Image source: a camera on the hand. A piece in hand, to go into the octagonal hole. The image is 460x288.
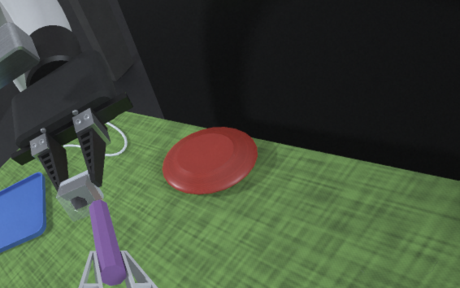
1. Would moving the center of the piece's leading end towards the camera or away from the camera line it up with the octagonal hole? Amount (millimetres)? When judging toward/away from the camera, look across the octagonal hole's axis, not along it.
15 mm away
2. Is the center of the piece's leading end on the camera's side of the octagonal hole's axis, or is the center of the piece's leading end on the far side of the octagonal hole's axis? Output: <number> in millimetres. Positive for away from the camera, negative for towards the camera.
-15
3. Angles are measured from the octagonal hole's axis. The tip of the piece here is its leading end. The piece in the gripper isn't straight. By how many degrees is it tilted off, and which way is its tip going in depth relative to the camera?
7°, tip away from the camera
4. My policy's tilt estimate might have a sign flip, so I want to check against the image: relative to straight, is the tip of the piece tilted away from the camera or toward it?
The tip is tilted away from the camera.
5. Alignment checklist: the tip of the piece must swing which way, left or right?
right
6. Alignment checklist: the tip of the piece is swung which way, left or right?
left
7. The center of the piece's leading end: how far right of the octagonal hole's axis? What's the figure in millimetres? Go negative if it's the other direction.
15
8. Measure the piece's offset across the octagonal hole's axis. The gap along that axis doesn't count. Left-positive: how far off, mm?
-15 mm
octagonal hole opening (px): (78, 204)
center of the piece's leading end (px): (98, 208)
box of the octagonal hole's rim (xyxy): [70, 196, 87, 211]
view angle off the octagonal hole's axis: 35 deg
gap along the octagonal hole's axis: 22 mm
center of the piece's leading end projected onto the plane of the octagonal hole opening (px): (100, 191)
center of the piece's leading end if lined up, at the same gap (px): (75, 221)
